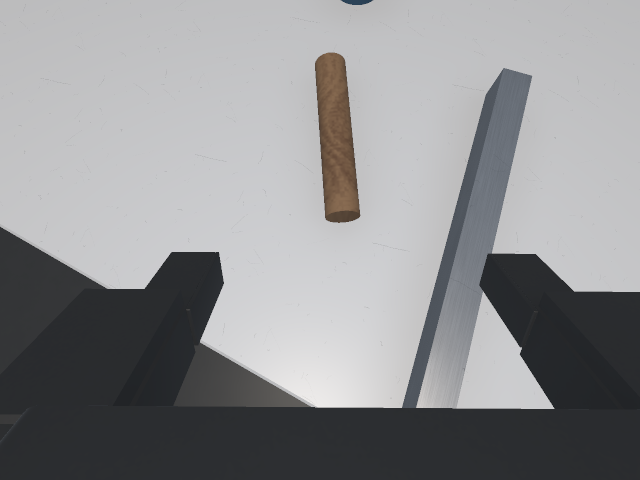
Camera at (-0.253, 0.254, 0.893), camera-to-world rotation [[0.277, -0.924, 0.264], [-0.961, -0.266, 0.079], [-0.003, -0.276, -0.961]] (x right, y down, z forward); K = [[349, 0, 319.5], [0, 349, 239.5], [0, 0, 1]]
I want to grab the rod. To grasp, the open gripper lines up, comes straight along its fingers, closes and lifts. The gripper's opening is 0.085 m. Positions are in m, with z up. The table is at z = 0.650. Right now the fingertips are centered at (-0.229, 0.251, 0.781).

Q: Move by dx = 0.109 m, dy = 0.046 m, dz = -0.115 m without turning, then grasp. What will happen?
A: It's held firmly, and lifts cleanly.
